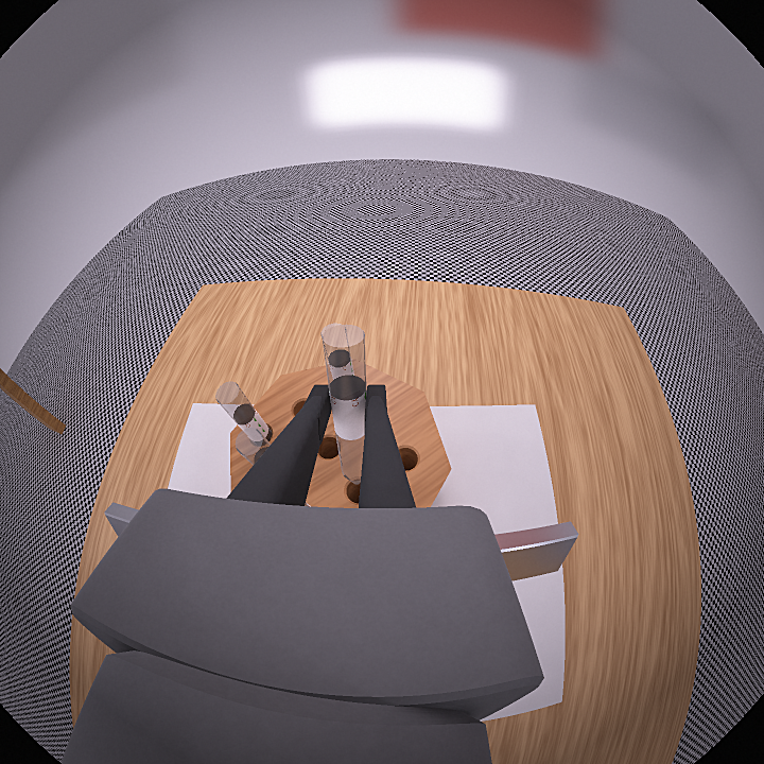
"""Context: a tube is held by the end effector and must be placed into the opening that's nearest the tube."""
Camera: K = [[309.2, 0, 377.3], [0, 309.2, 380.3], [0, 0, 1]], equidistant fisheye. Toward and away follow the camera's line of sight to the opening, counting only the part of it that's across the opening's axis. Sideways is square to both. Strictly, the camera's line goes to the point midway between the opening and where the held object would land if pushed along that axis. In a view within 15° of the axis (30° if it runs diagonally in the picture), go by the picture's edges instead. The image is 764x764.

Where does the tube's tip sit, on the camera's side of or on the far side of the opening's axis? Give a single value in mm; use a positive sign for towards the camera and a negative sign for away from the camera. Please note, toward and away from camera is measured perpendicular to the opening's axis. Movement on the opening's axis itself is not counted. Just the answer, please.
-3

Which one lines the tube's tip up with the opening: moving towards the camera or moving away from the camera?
towards

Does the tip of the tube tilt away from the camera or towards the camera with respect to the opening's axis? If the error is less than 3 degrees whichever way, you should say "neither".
towards

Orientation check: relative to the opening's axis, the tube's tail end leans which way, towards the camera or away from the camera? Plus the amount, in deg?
12 degrees away

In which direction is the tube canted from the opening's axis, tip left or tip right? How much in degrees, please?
8 degrees left

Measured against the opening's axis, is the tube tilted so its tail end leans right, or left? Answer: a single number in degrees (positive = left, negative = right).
-8
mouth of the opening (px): (358, 490)
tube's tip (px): (356, 481)
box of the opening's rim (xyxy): [345, 478, 371, 502]
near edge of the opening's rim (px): (363, 502)
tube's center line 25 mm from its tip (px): (354, 462)
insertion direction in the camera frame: [0.05, 0.57, 0.82]

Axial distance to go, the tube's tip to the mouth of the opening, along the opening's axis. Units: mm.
Hard to tell at this size: roughly 0 to 17 mm. A closer look would help.
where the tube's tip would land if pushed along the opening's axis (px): (358, 486)
